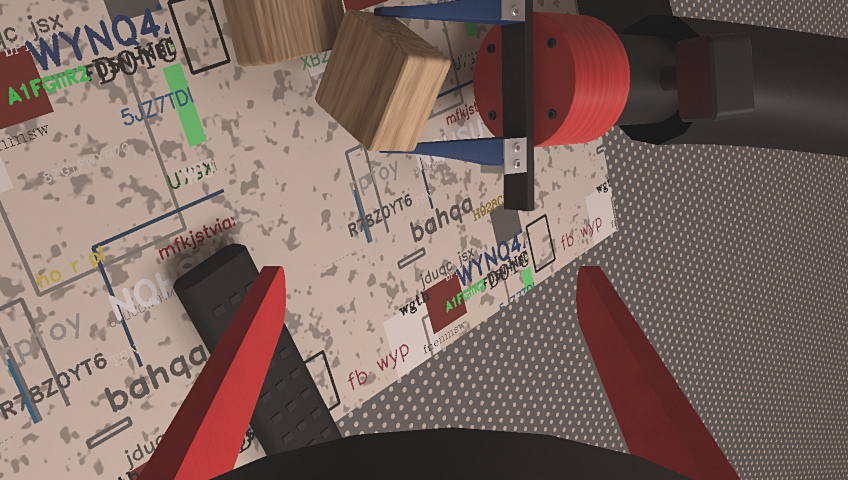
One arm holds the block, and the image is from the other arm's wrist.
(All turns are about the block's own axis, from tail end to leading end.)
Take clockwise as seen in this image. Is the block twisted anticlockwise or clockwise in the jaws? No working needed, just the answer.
clockwise
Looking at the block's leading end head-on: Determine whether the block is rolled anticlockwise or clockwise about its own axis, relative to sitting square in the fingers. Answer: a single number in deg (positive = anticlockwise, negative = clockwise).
-31
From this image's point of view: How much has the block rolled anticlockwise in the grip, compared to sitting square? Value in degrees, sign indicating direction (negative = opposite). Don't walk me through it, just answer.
-31
